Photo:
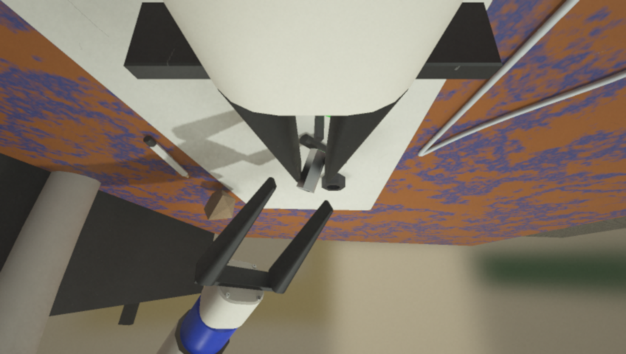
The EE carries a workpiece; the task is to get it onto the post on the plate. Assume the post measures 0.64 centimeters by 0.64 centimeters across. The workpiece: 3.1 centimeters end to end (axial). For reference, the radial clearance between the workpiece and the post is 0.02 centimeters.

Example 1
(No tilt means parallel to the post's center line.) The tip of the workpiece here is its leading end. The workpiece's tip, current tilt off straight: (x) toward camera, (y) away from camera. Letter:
x
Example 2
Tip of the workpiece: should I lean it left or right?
Left.
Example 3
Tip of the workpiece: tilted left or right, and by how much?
Right by 17°
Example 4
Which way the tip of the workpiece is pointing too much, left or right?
It points too much to the right.
